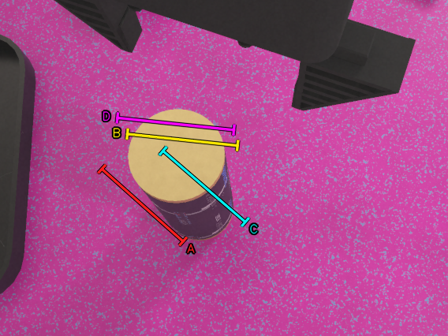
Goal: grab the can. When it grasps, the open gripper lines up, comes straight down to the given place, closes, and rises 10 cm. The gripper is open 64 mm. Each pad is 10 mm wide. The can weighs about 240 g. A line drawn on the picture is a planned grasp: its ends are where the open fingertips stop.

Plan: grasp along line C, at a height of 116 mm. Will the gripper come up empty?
Yes.
